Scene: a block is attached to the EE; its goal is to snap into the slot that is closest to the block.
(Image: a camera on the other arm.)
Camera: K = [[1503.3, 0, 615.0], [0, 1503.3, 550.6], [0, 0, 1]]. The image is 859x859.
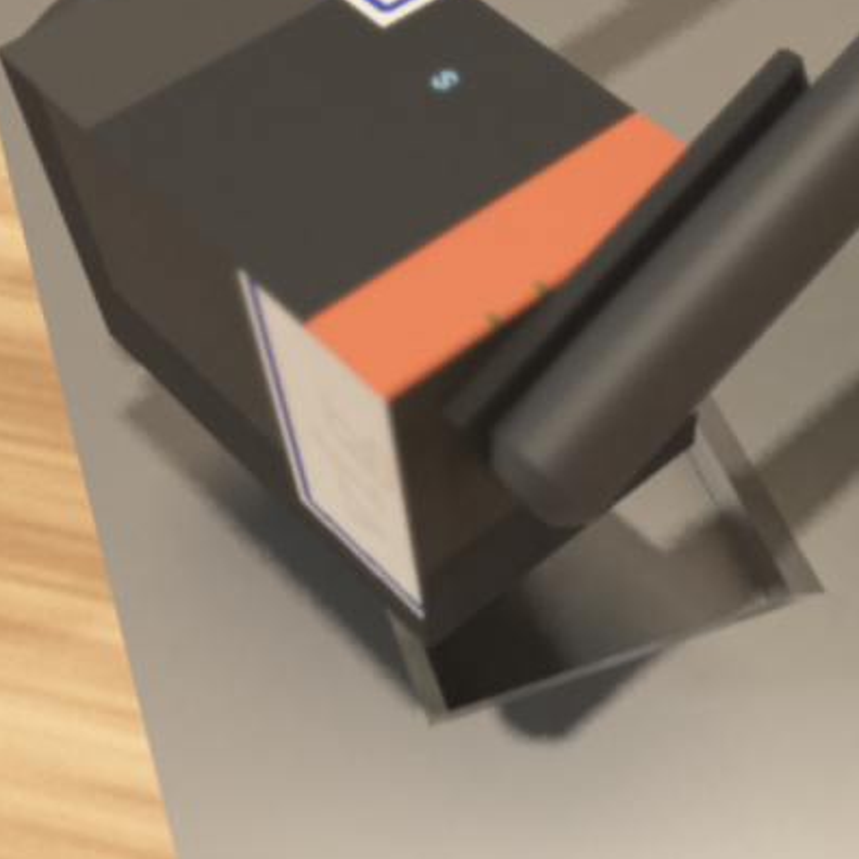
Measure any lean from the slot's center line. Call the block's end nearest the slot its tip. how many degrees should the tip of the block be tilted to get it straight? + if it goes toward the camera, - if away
+2°

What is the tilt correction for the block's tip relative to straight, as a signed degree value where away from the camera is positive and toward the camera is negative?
-2°

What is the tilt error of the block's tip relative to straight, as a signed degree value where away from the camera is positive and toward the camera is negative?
+2°

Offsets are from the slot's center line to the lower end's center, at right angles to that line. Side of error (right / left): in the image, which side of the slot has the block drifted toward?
Left

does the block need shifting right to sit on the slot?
yes

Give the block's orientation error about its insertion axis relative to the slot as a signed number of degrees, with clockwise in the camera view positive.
-22°

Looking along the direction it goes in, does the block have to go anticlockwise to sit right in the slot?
No

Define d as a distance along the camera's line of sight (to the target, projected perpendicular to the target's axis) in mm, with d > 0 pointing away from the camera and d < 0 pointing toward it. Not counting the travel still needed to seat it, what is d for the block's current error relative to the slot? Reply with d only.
-2

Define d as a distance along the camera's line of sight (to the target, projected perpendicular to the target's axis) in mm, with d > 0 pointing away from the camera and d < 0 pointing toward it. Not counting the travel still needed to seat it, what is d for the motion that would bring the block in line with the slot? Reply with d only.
2
